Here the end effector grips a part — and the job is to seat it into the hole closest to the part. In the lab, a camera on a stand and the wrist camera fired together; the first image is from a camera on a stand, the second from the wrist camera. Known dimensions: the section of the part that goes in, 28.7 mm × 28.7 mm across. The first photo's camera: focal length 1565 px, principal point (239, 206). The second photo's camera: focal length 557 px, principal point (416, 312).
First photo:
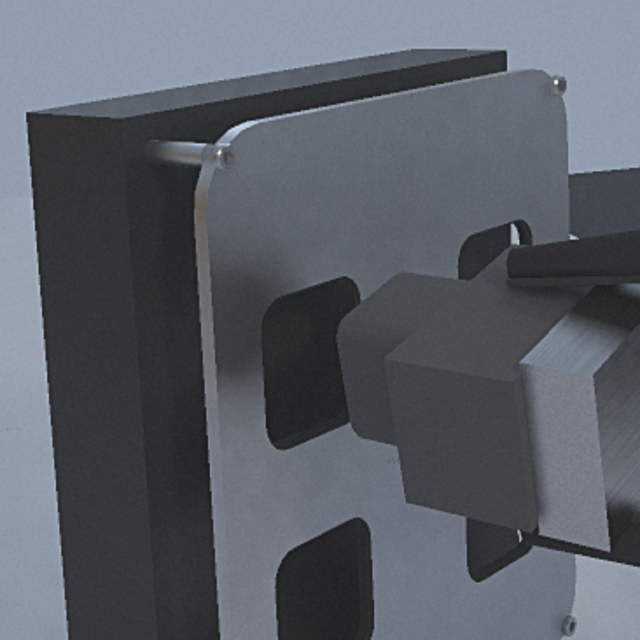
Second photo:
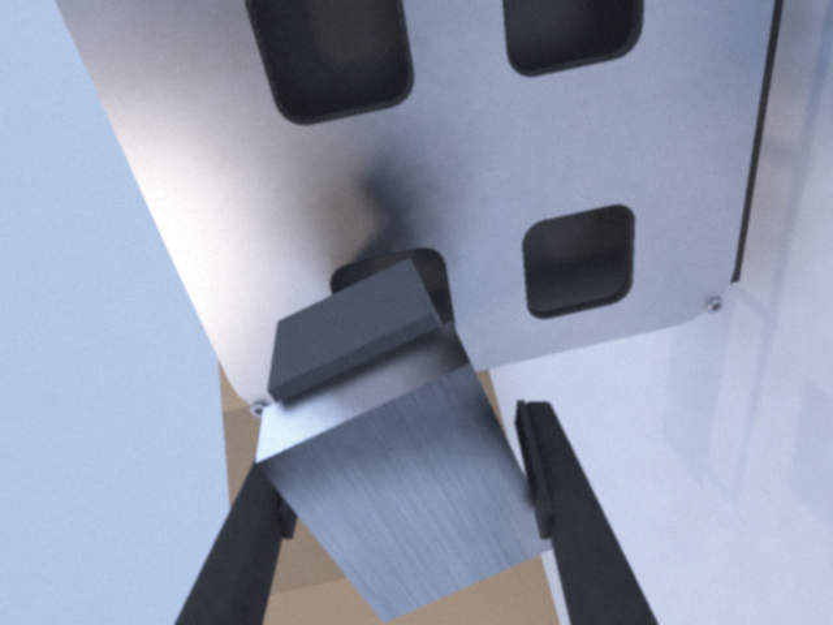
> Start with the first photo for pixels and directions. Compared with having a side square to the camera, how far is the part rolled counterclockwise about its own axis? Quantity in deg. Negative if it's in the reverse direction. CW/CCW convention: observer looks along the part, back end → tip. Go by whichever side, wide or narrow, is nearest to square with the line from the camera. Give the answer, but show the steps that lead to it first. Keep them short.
Across its tip, its midline runs from (369, 296) to (386, 408)
Square to the camera, that would run from (388, 290) to (367, 416)
So it's rolled about 33° counterclockwise
Answer: +33

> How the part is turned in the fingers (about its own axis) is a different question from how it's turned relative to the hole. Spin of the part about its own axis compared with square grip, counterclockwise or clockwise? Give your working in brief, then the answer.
Across its tip, its midline runs from (369, 296) to (386, 408)
Square in the fingers, that would run from (383, 289) to (372, 416)
So it's rolled about 24° counterclockwise
Answer: Counterclockwise

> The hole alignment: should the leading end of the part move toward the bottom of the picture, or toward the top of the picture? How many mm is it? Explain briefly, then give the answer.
Tip at (378, 353), hole at (314, 362)
Gap along the axis ≈ 17.1 mm
Pushed straight in, it lands at (316, 342)
Its miss has a component of 19.9 px toward the top of the picture
Scale that way ≈ 4.55 px/mm
Offset = 19.9 / 4.55 = 4.4 mm
Answer: Down, 4.4 mm

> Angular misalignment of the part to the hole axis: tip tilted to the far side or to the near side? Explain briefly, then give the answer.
If it were straight, the part would be seen about 54° from end-on
It's seen about 59° from end-on
Its back end leans 59 - 54 = 5° to the far side, so its tip points to the near side
Answer: Near side

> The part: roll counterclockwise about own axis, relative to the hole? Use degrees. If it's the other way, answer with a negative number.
+13

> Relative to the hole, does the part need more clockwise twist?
Yes.
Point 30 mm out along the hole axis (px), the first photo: (426, 383)
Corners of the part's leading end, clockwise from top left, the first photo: (334, 325), (402, 268), (418, 378), (353, 439)
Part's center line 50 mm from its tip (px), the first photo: (596, 392)
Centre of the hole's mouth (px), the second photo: (395, 306)
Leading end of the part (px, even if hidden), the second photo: (385, 339)
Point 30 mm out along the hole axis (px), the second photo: (407, 365)
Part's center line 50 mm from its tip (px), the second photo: (412, 463)
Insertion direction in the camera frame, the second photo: [-0.14, -0.51, 0.85]
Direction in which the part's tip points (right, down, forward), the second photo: [-0.15, -0.44, 0.89]
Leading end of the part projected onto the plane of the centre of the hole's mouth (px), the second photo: (380, 307)

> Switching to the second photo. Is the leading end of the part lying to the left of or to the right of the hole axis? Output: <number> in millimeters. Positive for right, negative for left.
-4.4

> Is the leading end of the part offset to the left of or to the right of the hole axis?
Left
